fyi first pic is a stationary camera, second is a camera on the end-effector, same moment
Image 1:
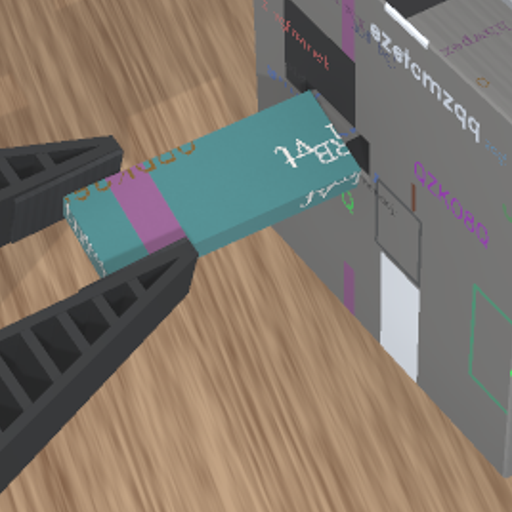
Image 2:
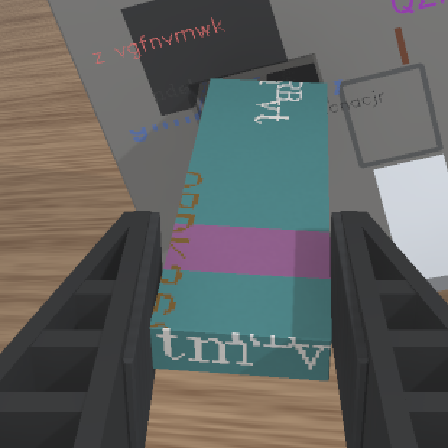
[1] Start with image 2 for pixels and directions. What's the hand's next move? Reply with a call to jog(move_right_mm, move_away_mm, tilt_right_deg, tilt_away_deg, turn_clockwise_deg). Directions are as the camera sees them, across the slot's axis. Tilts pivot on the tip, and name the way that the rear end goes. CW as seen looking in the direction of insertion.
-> jog(-2.0, 0.6, 3, -3, -16)
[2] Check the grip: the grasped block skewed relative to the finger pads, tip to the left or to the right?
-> Right
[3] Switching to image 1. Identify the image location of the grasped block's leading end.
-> (333, 138)
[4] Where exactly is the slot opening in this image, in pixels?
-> (334, 128)
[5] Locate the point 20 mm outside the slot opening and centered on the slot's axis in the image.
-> (246, 169)
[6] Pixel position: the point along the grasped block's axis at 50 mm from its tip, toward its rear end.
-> (100, 240)
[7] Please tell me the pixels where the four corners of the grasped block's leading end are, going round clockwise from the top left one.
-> (310, 89), (361, 169), (357, 186), (306, 107)
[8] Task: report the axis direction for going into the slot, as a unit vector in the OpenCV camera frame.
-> [0.85, -0.42, 0.31]
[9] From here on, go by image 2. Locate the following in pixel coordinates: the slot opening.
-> (256, 94)
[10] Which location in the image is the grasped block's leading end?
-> (268, 96)
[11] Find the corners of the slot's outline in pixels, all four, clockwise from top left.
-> (187, 87), (312, 57), (325, 101), (203, 130)
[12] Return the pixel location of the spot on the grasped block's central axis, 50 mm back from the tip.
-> (242, 333)
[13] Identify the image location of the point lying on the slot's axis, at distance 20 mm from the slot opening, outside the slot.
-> (253, 160)
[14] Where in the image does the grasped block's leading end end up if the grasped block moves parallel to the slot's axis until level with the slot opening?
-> (268, 92)
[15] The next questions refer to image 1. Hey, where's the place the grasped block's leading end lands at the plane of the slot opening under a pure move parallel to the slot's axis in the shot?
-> (341, 134)
